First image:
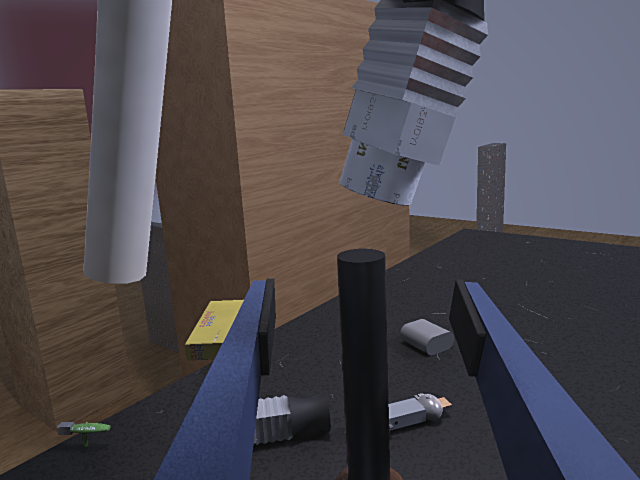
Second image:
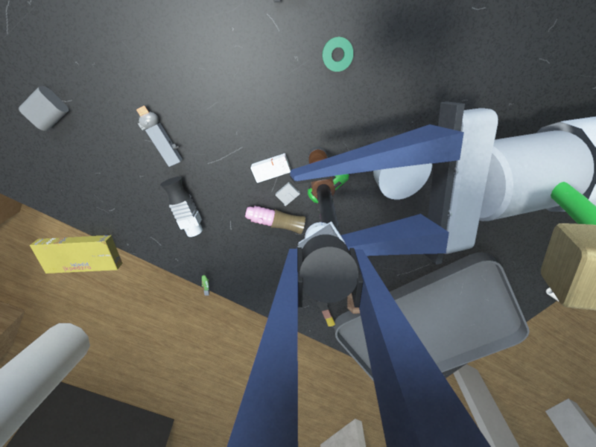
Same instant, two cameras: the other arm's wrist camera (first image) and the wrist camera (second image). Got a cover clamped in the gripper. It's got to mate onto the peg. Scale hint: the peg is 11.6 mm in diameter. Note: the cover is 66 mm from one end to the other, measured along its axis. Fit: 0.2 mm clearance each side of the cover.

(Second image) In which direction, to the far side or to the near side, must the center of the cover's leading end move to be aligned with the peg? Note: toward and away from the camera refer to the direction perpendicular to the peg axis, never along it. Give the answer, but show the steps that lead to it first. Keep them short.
The second image: leading end at [320, 237], peg at [330, 231]
The first image: leading end at [374, 193], peg at [360, 255]
Let g be the gap along the axis, d the offset away from the second image's camera, and s the offset to the right in the second image
s ≈ -7.0 mm
In the second image it looks 2.5 mm out along the axis: 0.53 g + 0.85 d + 0.03 s = 2.5
In the first image it looks 15.0 mm out along the axis: 0.96 g - 0.05 d - 0.28 s = 15.0
Solving: g = 13.3 mm, d = -5.1 mm
So: Far side
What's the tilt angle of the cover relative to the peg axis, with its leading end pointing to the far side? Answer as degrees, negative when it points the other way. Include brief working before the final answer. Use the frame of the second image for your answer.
Leading end at [320, 237]
50 mm back along its center line: [326, 262]
If it were straight, that would be at [327, 294]
The difference has a component of 27.6 px to the near side
At about 1.69 px/mm, that's 27.6 / 1.69 = 16.3 mm
Its rear end leans asin(16.3 / 50) = 19° that way, so its leading end points to the far side
So: 19
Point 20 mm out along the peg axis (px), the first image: [357, 171]
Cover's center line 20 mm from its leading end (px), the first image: [400, 113]
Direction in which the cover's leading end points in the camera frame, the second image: [0.02, -0.19, 0.98]
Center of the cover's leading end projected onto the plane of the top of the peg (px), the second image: [319, 226]
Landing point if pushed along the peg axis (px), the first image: [376, 246]
